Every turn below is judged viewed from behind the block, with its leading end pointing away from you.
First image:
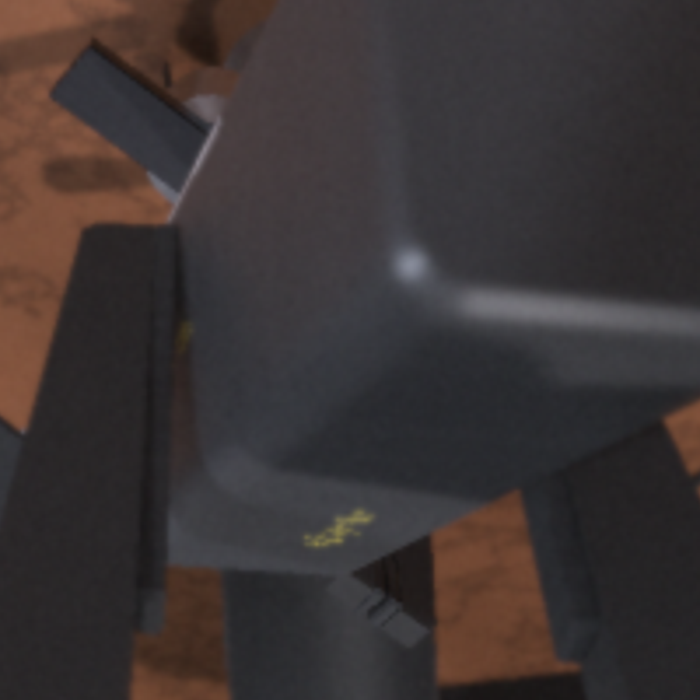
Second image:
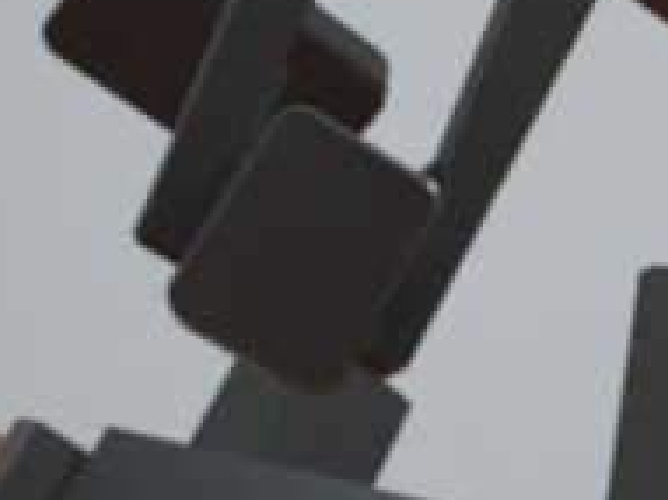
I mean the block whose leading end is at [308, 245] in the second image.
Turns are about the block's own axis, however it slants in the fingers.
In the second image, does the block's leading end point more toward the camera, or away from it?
toward
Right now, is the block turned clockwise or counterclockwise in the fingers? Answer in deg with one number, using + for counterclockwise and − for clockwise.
2
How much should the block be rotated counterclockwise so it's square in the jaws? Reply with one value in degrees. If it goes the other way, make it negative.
-2
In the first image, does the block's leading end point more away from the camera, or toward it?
away
